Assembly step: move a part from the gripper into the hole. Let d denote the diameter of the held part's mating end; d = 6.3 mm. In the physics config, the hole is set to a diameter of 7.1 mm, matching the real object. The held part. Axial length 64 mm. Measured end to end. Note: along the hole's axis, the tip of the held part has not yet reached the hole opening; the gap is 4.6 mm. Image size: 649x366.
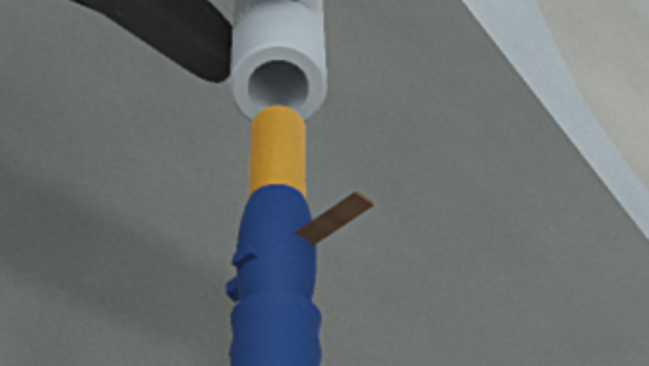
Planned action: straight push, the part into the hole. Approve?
Not yet. Swing the part's tail end 18 degrees closer to the camera, pivoting on its leading end. Move the part 2.1 mm closer to the camera. Then slide it straight in.
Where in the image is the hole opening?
(278, 87)
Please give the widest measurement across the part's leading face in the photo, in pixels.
47 px
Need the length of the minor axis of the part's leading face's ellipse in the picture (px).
33 px
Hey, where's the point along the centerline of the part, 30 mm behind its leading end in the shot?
(275, 334)
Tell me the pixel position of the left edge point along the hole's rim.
(247, 87)
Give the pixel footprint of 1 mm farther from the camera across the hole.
7.8
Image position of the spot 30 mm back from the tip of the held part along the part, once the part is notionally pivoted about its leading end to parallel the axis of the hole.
(277, 264)
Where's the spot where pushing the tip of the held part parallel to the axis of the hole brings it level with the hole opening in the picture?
(277, 103)
